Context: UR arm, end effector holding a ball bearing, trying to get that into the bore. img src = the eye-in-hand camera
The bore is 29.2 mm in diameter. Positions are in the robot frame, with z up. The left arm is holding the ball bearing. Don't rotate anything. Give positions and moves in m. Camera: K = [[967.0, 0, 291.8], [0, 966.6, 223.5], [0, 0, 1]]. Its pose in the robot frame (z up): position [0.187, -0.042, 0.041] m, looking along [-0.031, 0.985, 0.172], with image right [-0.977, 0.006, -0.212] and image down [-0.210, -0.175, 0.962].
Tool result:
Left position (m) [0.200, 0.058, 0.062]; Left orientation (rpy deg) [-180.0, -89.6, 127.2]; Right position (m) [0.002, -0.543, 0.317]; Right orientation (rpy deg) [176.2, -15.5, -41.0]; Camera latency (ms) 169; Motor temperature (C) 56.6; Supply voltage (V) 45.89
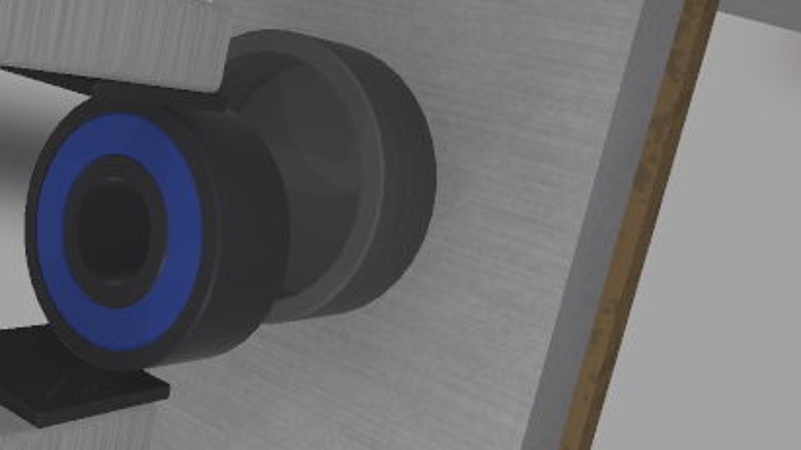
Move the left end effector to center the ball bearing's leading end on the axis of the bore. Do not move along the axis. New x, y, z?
[0.200, 0.058, 0.056]

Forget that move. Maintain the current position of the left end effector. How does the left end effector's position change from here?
[0.000, 0.000, 0.000]
